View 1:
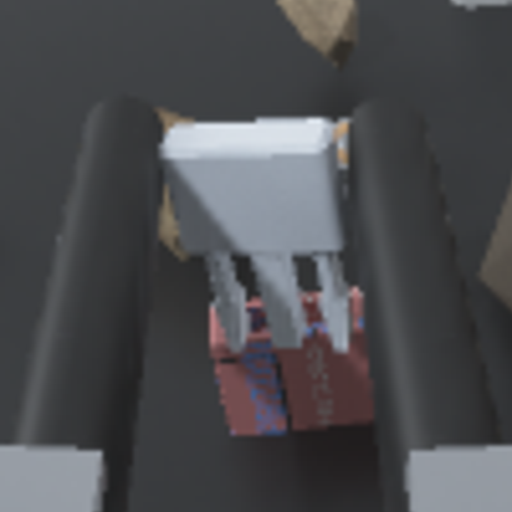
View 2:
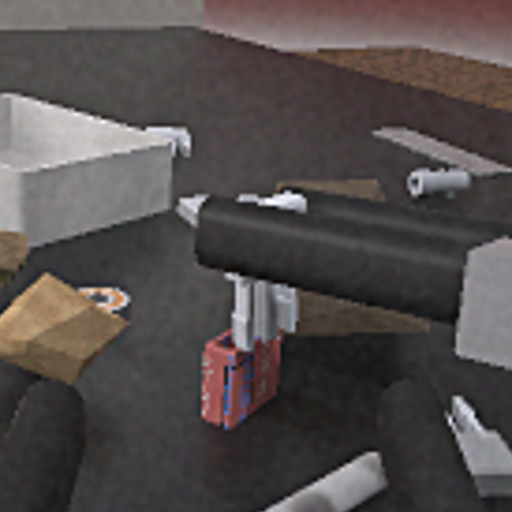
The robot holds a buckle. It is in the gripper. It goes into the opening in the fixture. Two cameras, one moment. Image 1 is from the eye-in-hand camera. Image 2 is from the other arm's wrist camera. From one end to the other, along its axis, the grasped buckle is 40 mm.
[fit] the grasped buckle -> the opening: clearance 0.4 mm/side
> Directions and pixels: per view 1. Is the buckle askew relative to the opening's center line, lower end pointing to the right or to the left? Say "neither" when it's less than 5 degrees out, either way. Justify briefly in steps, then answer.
Lower end at [291, 339]
30 mm back along its center line: [256, 191]
If it were straight, that would be at [264, 196]
The difference has a component of 7.3 px to the left
At about 6.75 px/mm, that's 7.3 / 6.75 = 1.1 mm
Its upper end leans asin(1.1 / 30) = 2° that way, so its lower end points to the right
Answer: neither
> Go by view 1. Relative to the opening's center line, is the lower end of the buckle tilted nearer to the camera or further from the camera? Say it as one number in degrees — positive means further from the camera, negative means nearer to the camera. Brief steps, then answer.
If it were straight, the buckle would be seen about 46° from end-on
It's seen about 49° from end-on
Its upper end leans 49 - 46 = 3° further from the camera, so its lower end points nearer to the camera
Answer: -3
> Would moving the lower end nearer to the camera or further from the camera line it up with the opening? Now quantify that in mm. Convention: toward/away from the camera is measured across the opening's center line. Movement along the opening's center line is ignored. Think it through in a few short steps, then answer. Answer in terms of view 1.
View 1: lower end at [291, 339], opening at [288, 315]
View 2: lower end at [265, 337], opening at [245, 333]
Let g be the gap along the axis, d the offset away from view 1's camera, and s the offset to the right in view 1
s ≈ -0.3 mm
In view 1 it looks -4.0 mm out along the axis: 0.74 g + 0.68 d = -4.0
In view 2 it looks 5.9 mm across the axis (right is positive): -0.9 d + 0.43 s = 5.9
Solving: g = 0.8 mm, d = -6.7 mm
Answer: Further, 6.7 mm
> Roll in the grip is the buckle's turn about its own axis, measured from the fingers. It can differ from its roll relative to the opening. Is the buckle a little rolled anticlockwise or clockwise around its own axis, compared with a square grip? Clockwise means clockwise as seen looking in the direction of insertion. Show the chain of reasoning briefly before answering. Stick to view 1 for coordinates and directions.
Across its lower end, its midline runs from [233, 339] to [350, 339]
Square in the fingers, that would run from [231, 347] to [351, 330]
So it's rolled about 13° clockwise
Answer: Clockwise
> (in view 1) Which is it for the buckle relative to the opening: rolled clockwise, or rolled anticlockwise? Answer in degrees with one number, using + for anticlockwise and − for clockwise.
-13
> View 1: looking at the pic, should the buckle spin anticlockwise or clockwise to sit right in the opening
anticlockwise
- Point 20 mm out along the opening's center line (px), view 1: [271, 224]
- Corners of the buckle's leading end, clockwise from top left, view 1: [237, 328], [353, 327], [347, 350], [229, 350]
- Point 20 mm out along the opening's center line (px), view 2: [249, 269]
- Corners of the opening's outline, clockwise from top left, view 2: [213, 343], [256, 318], [274, 324], [232, 350]
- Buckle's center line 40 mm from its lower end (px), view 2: [266, 205]
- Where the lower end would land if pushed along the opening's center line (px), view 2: [265, 340]
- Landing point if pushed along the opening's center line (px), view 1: [291, 342]
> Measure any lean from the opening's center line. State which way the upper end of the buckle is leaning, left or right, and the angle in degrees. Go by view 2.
Left, 4 degrees
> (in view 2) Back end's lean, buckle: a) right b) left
b
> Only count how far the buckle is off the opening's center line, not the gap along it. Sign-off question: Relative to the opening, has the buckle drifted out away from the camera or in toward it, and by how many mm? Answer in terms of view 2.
In toward the camera, 3.1 mm
